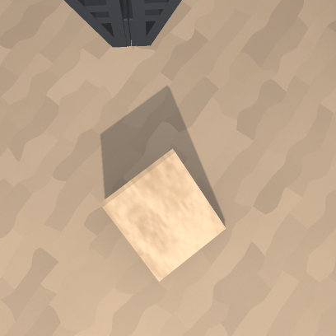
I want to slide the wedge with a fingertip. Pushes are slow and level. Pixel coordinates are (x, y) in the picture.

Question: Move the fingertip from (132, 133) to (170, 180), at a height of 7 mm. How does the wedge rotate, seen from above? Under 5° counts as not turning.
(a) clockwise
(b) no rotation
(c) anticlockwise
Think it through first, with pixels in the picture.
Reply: In the picture, it goes mostly down.
The center of mass is at (158, 208).
The push's line passes right of the center of mass.
Pushing down, right of the center of mass, turns it clockwise.
Answer: a
